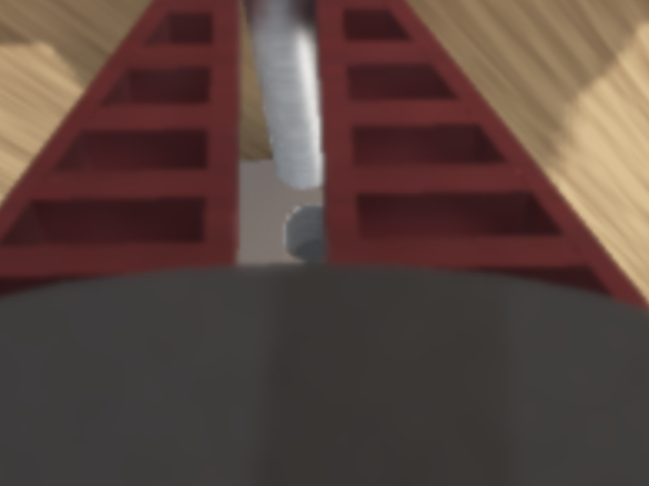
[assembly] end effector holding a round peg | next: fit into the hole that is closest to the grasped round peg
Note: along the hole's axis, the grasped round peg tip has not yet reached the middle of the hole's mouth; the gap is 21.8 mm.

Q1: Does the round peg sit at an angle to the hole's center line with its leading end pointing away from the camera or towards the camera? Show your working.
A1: Leading end at (305, 162)
30 mm back along its center line: (284, 36)
If it were straight, that would be at (294, 50)
The difference has a component of 15.2 px away from the camera
At about 6.91 px/mm, that's 15.2 / 6.91 = 2.2 mm
Its tail end leans asin(2.2 / 30) = 4° that way, so its leading end points towards the camera
So: towards
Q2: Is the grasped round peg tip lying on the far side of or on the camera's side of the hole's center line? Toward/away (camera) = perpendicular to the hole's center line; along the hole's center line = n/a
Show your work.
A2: Leading end at (305, 162), hole at (313, 232)
Gap along the axis ≈ 21.8 mm
Pushed straight in, it lands at (311, 227)
Its miss has a component of 5.2 px away from the camera
Scale that way ≈ 6.36 px/mm
Offset = 5.2 / 6.36 = 0.8 mm
So: far side
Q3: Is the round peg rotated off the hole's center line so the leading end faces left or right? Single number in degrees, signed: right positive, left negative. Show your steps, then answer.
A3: Leading end at (305, 162)
30 mm back along its center line: (284, 36)
If it were straight, that would be at (294, 50)
The difference has a component of 8.5 px left
At about 7.87 px/mm, that's 8.5 / 7.87 = 1.1 mm
Its tail end leans asin(1.1 / 30) = 2° that way, so its leading end points right
So: 2
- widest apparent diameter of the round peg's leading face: 51 px
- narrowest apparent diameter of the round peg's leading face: 46 px
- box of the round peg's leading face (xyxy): [280, 139, 330, 186]
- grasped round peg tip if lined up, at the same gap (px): (307, 168)
